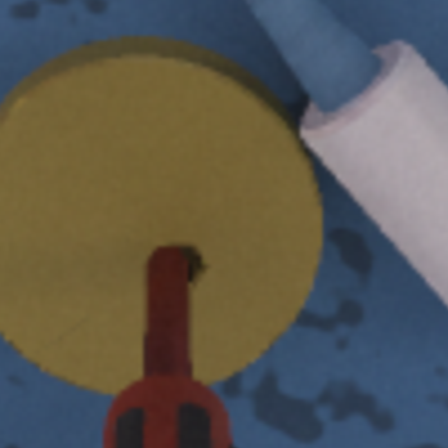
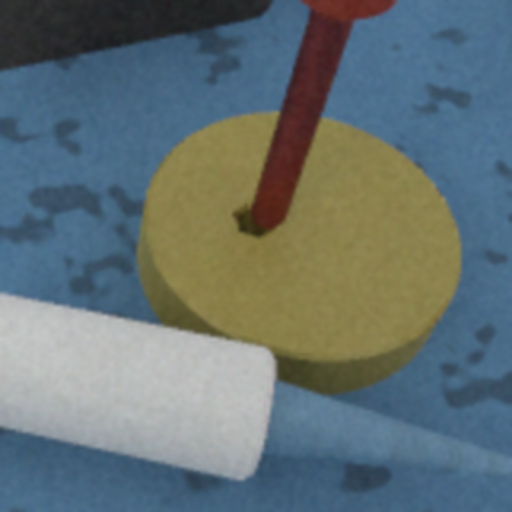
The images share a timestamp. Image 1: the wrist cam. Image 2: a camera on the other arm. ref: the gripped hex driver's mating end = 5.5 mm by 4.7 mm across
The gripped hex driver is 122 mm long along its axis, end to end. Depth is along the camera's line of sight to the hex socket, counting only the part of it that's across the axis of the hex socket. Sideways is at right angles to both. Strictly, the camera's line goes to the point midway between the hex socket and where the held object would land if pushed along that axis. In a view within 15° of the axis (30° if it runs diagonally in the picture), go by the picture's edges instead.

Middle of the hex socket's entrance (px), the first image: (181, 266)
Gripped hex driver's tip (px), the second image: (266, 217)
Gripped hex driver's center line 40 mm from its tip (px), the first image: (167, 405)
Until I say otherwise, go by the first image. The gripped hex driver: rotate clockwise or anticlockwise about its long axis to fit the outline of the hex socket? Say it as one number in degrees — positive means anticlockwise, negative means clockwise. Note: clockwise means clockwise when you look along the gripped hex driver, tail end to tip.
1
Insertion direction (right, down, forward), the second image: [0.00, 0.60, 0.80]
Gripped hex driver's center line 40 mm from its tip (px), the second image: (331, 18)
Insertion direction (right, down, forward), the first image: [0.01, -0.26, 0.97]
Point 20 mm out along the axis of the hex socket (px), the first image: (182, 331)
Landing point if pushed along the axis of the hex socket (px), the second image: (266, 217)
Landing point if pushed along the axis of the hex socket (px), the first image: (167, 261)
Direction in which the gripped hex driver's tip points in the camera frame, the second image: [0.00, 0.60, 0.80]
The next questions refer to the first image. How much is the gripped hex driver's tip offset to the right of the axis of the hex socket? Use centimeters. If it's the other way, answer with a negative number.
-0.18
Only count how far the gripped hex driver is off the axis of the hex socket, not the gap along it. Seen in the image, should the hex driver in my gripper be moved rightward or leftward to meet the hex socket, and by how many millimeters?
Rightward, 1.8 mm
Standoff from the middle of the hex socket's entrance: 0.01 cm
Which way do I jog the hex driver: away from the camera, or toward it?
away
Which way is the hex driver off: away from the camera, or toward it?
toward
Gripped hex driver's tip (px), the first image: (167, 261)
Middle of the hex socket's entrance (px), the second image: (254, 220)
